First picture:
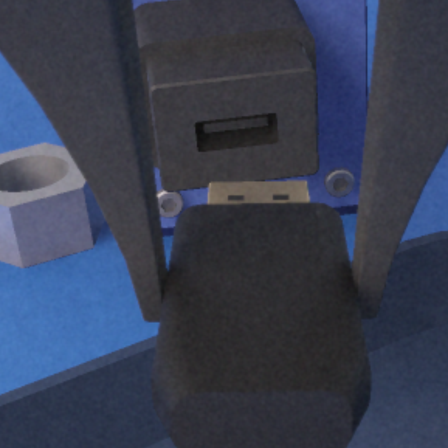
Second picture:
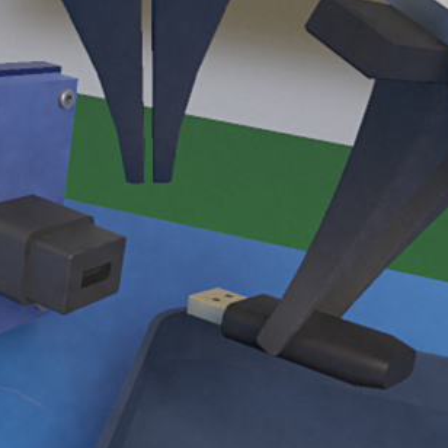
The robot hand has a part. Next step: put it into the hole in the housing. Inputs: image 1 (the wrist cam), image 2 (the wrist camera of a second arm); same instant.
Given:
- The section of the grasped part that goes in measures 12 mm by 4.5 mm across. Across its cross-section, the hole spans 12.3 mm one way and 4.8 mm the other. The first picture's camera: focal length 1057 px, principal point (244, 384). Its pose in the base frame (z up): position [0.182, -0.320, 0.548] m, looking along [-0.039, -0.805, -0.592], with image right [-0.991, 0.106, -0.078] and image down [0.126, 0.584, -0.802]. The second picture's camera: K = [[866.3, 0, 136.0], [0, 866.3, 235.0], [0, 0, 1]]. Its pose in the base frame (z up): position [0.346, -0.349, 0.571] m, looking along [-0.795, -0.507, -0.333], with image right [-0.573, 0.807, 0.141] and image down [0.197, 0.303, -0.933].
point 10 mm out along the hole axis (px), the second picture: (126, 287)
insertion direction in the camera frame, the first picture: [-0.11, -0.58, 0.80]
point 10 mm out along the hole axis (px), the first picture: (243, 160)

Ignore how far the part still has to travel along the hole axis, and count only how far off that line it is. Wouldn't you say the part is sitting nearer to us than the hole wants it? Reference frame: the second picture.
Yes

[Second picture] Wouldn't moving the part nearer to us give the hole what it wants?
No
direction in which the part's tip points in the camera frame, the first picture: [0.01, -0.51, 0.86]
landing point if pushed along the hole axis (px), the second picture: (98, 258)
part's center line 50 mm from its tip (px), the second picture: (395, 367)

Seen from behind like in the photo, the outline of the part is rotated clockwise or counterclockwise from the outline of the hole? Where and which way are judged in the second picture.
clockwise

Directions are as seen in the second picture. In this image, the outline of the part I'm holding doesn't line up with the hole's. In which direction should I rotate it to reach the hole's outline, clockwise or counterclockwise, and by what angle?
Counterclockwise, 4°.
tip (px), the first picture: (258, 198)
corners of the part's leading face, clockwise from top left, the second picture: (188, 295), (217, 287), (215, 304), (186, 313)
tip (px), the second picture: (202, 300)
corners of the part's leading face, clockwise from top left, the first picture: (208, 181), (307, 179), (307, 214), (210, 216)
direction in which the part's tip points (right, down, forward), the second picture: [-0.75, -0.23, 0.62]

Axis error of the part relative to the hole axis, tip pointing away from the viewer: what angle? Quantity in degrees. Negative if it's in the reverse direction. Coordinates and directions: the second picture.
+8
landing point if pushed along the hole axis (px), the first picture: (232, 101)
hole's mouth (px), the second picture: (96, 275)
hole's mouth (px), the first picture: (236, 132)

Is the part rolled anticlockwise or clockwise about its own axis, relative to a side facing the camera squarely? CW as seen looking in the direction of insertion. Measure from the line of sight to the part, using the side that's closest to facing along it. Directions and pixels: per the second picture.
anticlockwise
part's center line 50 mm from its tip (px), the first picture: (261, 419)
